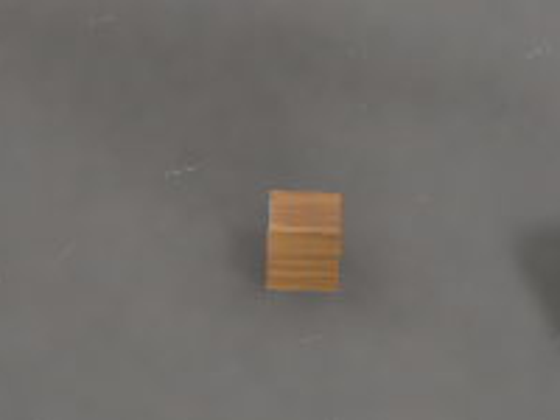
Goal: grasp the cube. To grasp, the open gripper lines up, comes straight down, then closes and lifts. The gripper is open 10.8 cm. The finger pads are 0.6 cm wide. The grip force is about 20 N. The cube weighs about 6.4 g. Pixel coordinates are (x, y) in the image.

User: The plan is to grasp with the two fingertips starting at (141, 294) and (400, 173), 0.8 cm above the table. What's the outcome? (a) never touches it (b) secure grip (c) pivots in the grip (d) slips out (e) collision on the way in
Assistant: d
